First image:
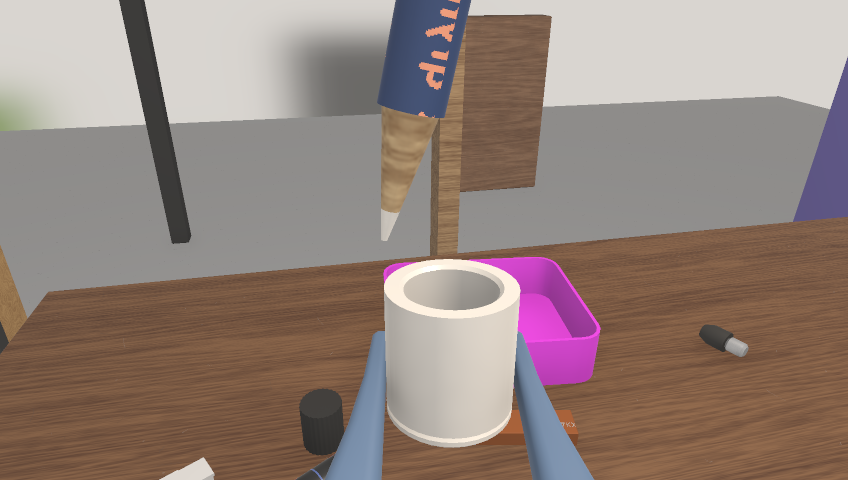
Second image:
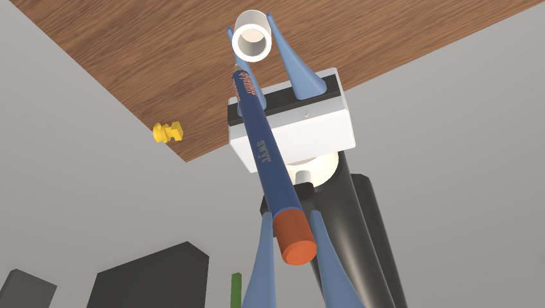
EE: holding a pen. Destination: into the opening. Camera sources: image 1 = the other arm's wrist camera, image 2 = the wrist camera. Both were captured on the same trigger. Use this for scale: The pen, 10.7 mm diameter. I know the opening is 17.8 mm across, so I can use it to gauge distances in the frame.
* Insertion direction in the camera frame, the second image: [0.00, -0.65, 0.76]
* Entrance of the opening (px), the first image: (451, 285)
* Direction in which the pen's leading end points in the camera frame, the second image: [-0.20, -0.57, 0.79]
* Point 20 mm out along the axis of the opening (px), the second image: (250, 57)
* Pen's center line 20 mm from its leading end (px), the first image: (408, 121)
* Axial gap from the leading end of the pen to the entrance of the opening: 11 mm
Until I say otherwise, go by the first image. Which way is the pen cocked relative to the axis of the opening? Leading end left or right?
Left
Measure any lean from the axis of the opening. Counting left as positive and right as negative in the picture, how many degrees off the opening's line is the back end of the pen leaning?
-12°
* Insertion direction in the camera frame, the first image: [0.00, 0.94, 0.35]
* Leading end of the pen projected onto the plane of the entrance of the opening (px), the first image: (385, 298)
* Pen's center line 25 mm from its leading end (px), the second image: (241, 80)
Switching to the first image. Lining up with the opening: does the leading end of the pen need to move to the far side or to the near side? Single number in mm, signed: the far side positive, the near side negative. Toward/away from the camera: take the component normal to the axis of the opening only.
+5
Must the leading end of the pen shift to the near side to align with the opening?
No
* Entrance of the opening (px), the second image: (251, 43)
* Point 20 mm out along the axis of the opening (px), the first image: (454, 179)
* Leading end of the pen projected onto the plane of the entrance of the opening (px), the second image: (237, 56)
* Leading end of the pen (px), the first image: (384, 239)
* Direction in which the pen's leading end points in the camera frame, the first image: [-0.21, 0.92, 0.34]
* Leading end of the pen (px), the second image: (236, 64)
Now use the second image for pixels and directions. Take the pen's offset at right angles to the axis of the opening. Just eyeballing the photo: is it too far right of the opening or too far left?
It's too far left.
